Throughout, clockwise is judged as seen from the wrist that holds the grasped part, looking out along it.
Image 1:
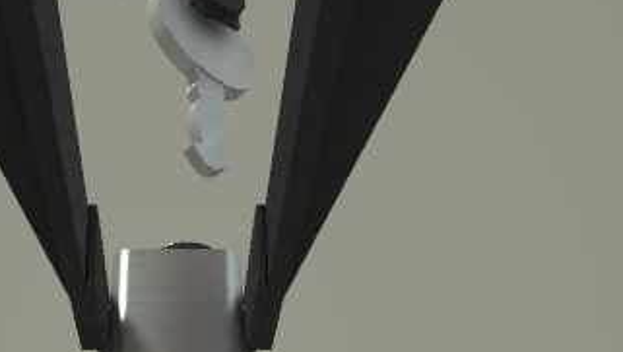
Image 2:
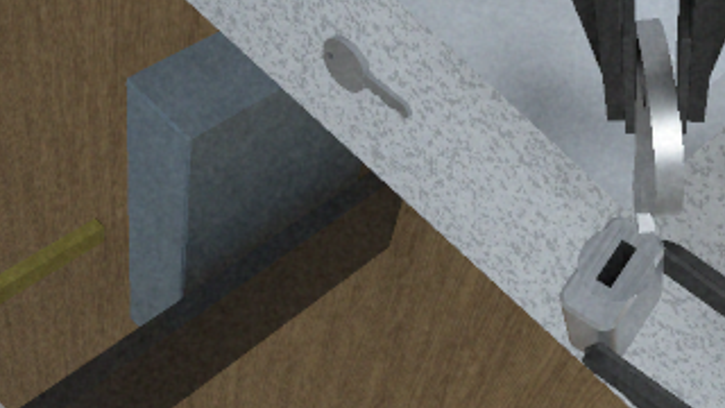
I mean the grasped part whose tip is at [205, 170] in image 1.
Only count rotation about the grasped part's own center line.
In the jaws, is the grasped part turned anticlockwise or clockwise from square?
anticlockwise

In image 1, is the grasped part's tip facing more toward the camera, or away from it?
toward

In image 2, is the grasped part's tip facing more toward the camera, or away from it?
away
